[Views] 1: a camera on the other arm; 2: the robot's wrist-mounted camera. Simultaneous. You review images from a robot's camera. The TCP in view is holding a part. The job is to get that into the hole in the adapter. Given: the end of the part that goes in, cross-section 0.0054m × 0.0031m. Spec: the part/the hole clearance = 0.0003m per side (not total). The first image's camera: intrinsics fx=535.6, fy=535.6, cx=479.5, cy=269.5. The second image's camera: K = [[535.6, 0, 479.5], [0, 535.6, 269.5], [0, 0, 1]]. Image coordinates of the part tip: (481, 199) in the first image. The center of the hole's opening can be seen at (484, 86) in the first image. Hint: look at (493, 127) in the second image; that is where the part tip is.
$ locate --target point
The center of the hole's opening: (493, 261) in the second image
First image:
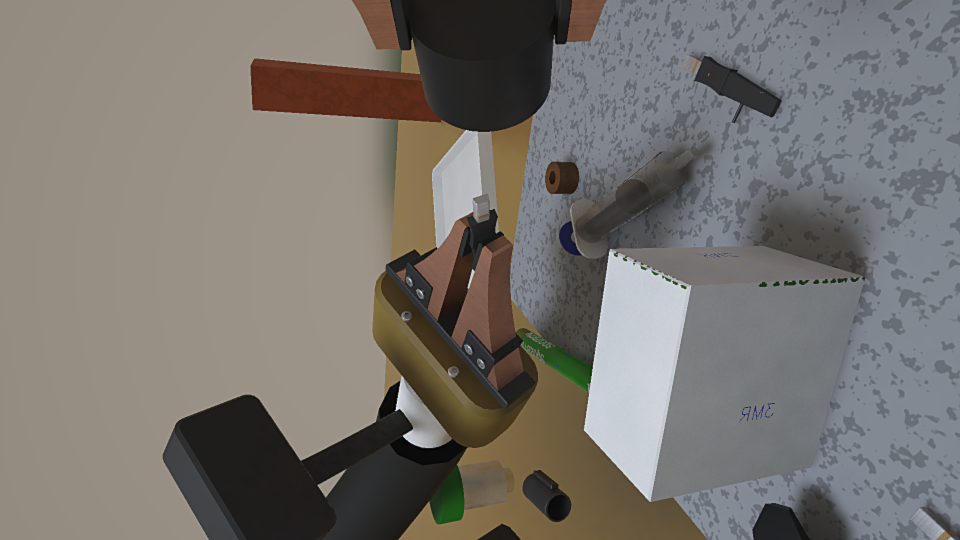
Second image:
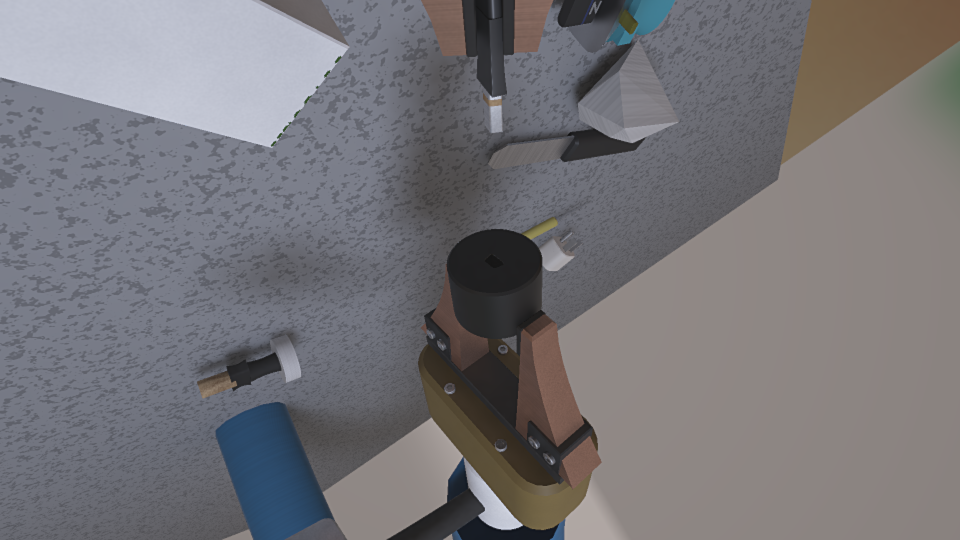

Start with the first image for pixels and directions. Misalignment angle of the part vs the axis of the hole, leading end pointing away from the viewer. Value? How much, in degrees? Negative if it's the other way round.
0

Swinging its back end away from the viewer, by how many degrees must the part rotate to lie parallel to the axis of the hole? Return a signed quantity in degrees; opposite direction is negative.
0

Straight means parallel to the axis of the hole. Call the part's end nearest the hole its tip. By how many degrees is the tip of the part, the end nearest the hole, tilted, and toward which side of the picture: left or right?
2° to the right

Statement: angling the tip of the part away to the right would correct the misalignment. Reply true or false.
false

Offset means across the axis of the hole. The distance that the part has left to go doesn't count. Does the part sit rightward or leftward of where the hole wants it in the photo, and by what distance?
Leftward, 3.9 mm

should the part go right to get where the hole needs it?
yes

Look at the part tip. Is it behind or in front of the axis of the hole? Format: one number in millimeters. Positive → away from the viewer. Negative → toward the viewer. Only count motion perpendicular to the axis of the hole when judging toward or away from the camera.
0.3

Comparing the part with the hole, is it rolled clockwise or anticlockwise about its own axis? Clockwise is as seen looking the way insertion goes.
Clockwise
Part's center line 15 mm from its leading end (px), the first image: (482, 223)
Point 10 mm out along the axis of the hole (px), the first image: (486, 115)
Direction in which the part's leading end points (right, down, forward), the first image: [-0.03, -0.44, -0.90]
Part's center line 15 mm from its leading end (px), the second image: (490, 69)
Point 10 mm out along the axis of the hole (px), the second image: (491, 237)
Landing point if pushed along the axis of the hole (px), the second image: (502, 267)
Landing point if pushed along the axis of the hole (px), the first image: (468, 87)

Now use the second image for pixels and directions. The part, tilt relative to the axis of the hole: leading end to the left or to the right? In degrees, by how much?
Left, 1°
